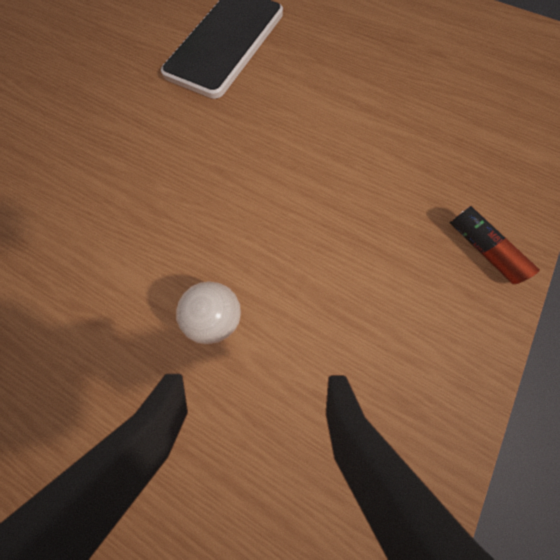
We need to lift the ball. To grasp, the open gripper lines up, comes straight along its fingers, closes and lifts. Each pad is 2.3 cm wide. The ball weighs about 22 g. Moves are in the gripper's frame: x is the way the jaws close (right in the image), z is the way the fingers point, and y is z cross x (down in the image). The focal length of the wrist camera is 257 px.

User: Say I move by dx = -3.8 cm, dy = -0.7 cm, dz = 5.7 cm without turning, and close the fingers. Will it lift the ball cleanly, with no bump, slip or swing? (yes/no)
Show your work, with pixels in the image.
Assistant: Open fingertips: [158, 320] and [255, 321]
Their height above the table: 2.3 cm
Way in: clear.
The fingers overlap it by 1.5 cm from their tips.
Width at the pads: 3.8 cm
Once gripped, the pads press on it about 15° from head-on.
Weight: about 22 g
Center of mass: [209, 312]
The pads can hold that.
Answer: yes

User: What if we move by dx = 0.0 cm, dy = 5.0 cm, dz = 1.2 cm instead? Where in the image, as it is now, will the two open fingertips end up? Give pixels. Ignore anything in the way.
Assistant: [203, 450] and [318, 452]

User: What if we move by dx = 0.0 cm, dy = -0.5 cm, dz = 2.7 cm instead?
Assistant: [202, 350] and [319, 351]

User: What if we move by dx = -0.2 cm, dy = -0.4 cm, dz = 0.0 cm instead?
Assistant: [179, 388] and [322, 389]

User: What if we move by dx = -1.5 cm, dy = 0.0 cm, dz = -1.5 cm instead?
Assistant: [132, 423] and [293, 425]

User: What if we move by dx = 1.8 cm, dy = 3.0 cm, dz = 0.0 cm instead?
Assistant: [228, 444] and [359, 446]

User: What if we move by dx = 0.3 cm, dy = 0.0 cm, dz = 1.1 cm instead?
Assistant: [199, 378] and [328, 379]
